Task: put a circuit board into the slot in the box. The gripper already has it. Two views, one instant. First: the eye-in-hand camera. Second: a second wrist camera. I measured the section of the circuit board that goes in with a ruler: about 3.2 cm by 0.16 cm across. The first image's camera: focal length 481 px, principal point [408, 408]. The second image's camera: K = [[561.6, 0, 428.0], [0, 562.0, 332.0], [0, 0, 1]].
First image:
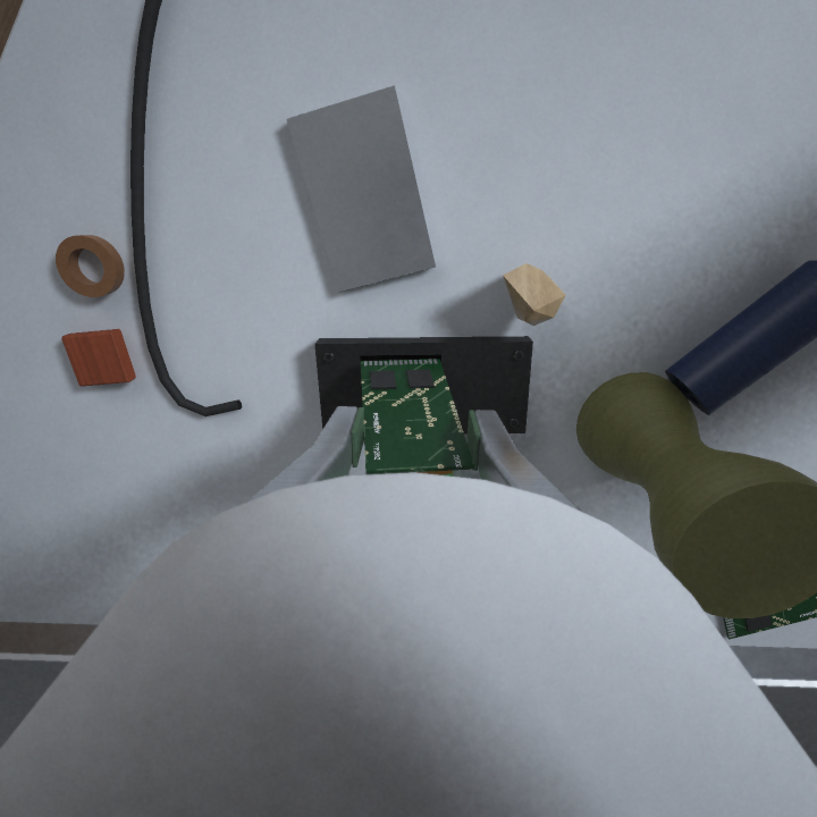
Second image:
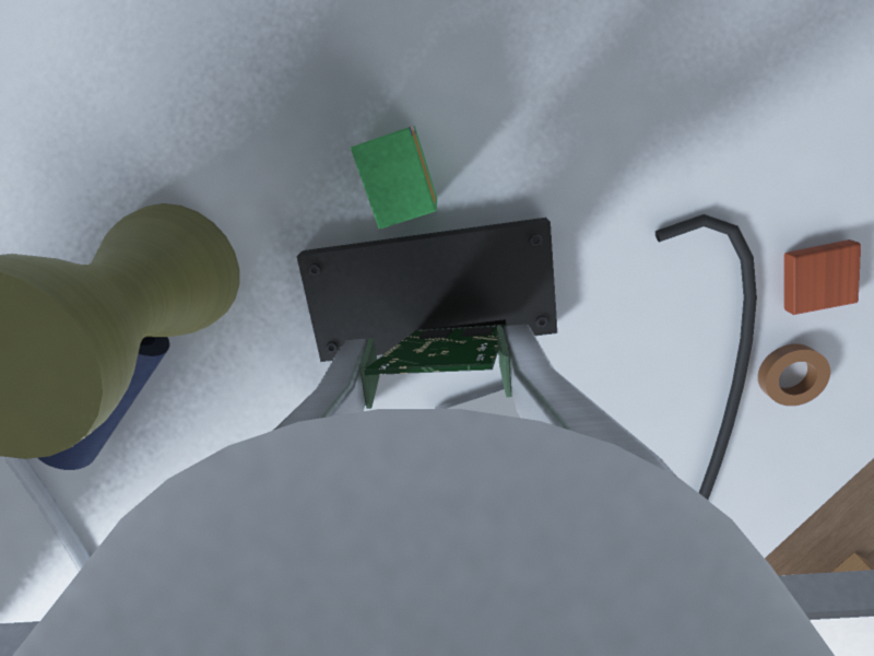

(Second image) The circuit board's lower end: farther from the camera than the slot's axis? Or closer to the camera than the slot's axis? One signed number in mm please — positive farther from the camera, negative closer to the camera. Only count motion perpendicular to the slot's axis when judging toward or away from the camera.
-1
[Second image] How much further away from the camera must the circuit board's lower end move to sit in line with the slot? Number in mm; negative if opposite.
1
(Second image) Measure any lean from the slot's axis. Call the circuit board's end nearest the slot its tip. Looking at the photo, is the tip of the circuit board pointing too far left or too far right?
It's pointing too far right.
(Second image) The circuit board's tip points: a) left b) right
b
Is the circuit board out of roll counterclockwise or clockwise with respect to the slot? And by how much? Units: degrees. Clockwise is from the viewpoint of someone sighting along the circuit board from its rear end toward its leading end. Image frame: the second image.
2° clockwise
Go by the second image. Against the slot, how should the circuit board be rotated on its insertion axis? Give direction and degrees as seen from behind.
Anticlockwise 2°
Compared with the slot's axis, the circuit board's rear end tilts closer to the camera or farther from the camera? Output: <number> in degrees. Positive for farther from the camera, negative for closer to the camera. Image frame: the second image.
-12
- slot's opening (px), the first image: [400, 358]
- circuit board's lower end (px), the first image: [400, 361]
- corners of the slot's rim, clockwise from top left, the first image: [359, 355], [441, 354], [441, 361], [360, 362]
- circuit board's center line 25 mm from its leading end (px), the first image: [406, 395]
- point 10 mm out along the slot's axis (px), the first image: [399, 365]
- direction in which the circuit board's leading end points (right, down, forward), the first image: [-0.11, -0.57, 0.81]
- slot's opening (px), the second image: [460, 328]
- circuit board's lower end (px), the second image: [460, 329]
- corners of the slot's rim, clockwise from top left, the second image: [414, 330], [505, 319], [506, 326], [415, 337]
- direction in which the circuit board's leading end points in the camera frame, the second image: [0.18, -0.16, 0.97]
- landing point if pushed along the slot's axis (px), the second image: [460, 327]
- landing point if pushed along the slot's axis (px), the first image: [400, 359]
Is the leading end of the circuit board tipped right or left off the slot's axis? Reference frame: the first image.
left
